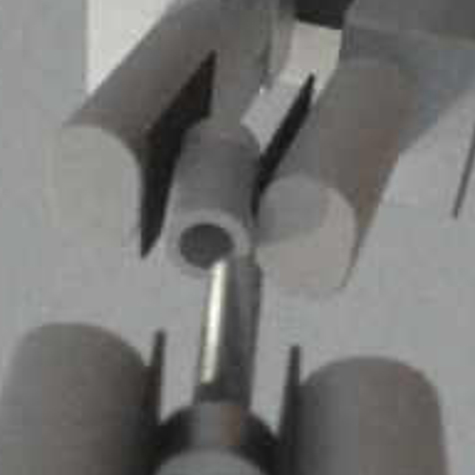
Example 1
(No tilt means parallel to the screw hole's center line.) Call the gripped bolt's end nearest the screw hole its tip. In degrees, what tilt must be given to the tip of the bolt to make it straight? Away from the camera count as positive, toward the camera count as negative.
+5°
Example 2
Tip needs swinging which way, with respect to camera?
Away from the camera.
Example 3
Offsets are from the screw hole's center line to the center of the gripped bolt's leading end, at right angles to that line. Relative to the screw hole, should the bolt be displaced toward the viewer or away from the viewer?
Away from the viewer
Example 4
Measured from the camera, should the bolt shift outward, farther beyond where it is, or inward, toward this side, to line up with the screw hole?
Outward
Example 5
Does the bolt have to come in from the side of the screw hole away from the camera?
No
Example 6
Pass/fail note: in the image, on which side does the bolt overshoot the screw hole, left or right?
Right
